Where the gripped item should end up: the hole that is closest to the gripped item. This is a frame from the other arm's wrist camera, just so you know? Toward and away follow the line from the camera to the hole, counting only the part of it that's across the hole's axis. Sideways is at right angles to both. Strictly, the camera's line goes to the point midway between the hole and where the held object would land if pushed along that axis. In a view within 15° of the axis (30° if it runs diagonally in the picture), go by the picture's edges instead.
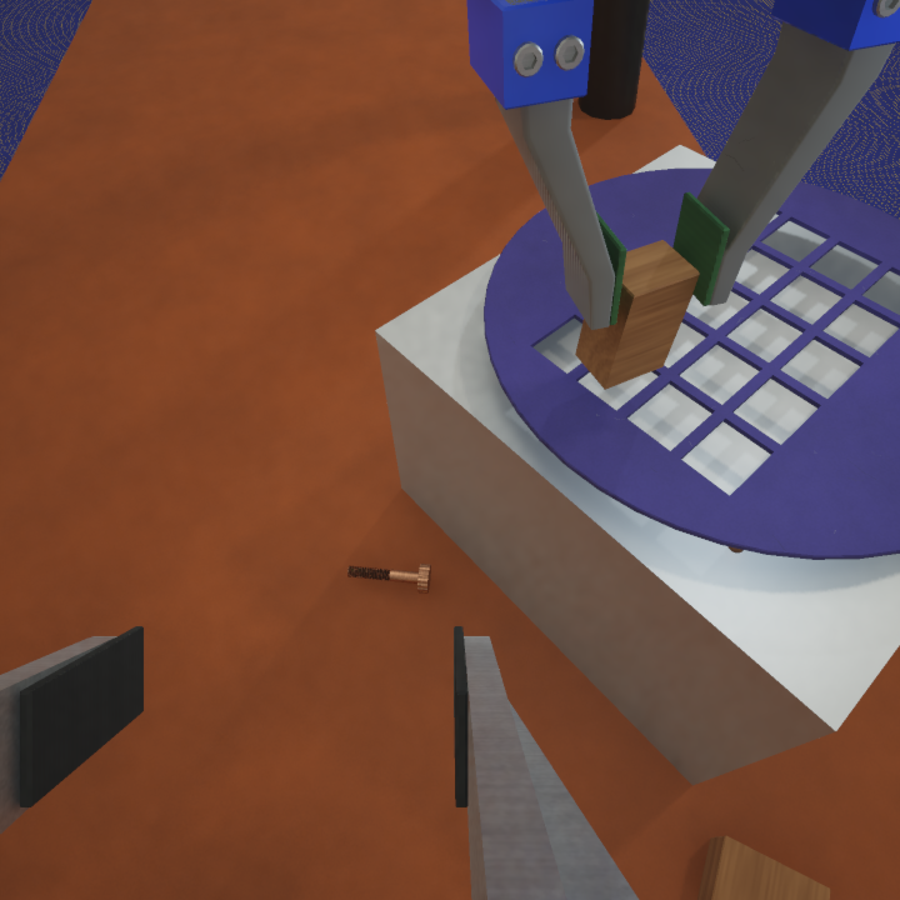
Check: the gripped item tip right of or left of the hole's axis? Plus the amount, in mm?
1.5 mm left
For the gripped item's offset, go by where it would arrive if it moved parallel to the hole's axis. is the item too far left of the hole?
yes
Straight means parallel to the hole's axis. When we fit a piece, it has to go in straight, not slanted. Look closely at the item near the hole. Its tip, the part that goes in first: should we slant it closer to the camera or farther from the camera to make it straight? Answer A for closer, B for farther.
B
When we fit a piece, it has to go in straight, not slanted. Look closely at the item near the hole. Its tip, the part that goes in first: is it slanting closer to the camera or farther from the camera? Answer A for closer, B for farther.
A
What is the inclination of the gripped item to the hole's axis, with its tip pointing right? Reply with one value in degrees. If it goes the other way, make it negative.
-1
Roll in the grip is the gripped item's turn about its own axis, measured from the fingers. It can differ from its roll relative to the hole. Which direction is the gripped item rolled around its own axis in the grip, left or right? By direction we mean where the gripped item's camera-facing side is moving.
right
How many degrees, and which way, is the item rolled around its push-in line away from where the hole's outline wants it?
15° clockwise.
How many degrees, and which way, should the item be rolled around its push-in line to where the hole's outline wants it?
15° counterclockwise.
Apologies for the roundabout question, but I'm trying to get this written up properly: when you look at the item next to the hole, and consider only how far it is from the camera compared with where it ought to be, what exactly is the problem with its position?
It's too close to the camera
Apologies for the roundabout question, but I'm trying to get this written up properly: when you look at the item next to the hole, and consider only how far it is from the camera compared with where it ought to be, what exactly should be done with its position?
Move it farther from the camera
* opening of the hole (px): (618, 376)
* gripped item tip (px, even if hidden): (618, 361)
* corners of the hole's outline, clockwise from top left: (575, 379), (620, 345), (661, 373), (616, 410)
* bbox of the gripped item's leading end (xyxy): [576, 335, 660, 389]
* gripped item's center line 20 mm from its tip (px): (633, 316)
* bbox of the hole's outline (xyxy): [575, 345, 661, 410]
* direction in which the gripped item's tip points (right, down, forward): [0.00, 0.58, 0.81]
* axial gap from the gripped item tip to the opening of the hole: 8.4 mm
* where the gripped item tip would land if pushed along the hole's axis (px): (613, 378)
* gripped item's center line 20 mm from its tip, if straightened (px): (631, 317)
